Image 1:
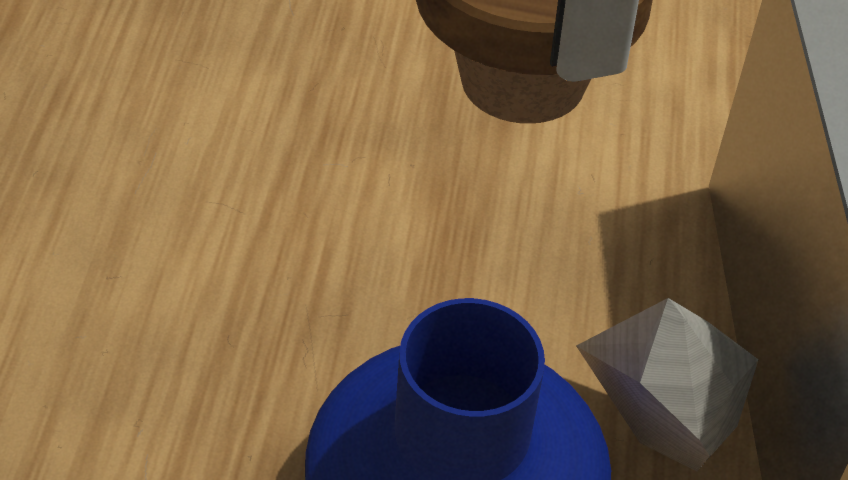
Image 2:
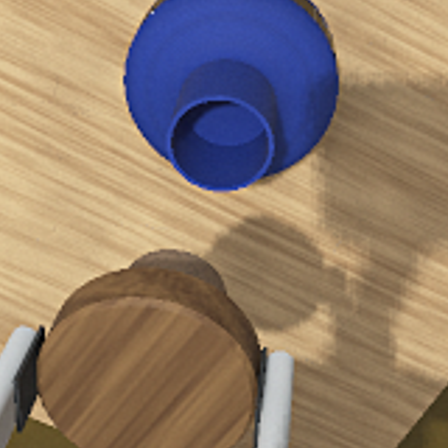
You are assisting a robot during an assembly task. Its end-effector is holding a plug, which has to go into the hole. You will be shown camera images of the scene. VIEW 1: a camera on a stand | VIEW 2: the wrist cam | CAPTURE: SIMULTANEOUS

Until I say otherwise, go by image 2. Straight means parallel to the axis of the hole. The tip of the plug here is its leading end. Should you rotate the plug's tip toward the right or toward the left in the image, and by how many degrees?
Toward the left, 2°
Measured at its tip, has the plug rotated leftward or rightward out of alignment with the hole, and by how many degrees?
Rightward, 2°
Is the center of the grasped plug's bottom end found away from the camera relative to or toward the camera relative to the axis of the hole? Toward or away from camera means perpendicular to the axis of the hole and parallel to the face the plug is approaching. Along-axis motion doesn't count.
toward
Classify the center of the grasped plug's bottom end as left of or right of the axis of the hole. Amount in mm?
left, 4 mm
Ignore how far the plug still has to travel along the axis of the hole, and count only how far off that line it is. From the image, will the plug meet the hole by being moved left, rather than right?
No
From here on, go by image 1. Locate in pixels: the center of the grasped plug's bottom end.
(523, 81)
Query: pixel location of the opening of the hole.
(472, 355)
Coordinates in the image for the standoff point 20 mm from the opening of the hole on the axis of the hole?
(479, 296)
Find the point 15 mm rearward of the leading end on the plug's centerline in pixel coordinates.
(530, 13)
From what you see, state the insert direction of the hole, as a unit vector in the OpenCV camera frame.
[-0.05, 0.65, 0.76]
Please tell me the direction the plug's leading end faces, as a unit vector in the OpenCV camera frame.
[-0.04, 0.68, 0.74]
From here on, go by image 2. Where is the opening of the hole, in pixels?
(220, 145)
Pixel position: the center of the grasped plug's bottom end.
(173, 294)
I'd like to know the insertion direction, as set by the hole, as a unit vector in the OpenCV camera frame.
[0.02, -0.40, 0.92]
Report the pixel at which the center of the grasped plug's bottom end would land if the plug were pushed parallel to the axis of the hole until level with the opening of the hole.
(209, 130)
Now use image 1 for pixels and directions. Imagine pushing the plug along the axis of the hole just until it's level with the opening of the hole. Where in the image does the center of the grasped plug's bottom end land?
(487, 339)
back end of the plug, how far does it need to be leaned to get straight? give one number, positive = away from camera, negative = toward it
-2°
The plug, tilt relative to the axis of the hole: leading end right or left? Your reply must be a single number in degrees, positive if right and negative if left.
1
